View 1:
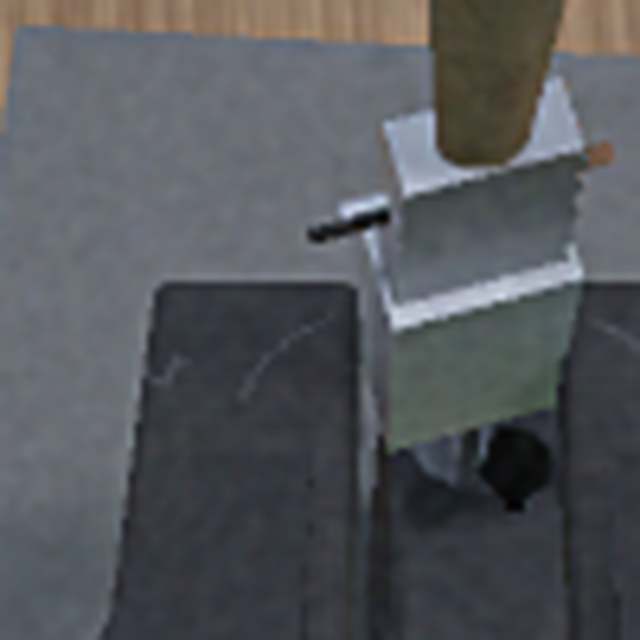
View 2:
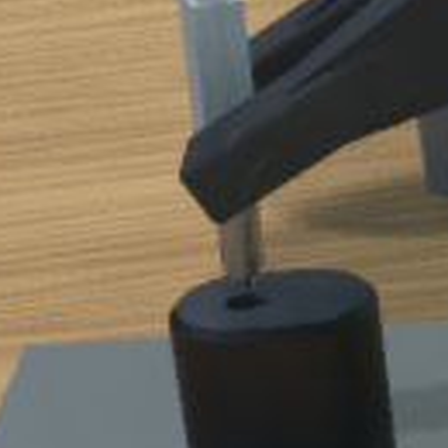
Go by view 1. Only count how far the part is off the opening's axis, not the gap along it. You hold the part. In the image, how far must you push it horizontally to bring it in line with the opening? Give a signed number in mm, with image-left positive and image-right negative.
-3.7 mm

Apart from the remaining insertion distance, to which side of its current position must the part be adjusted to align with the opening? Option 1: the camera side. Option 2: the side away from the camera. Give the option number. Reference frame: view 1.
2

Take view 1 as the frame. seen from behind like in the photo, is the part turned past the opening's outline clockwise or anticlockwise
anticlockwise

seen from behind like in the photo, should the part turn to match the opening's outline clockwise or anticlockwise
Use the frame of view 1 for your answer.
clockwise
